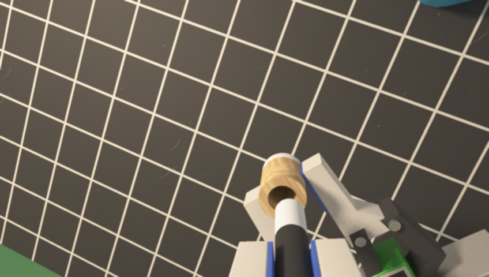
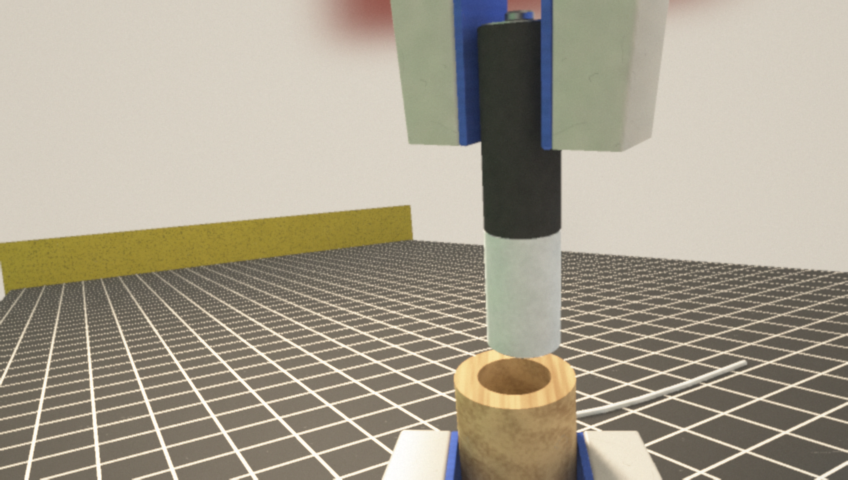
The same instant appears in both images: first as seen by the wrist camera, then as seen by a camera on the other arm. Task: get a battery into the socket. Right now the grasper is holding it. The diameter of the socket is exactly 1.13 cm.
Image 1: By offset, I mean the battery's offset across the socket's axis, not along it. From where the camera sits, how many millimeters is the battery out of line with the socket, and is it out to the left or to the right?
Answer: 3 mm, to the right
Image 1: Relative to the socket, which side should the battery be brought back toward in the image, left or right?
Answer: Left
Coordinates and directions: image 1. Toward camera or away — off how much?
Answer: 1 mm away from the camera.
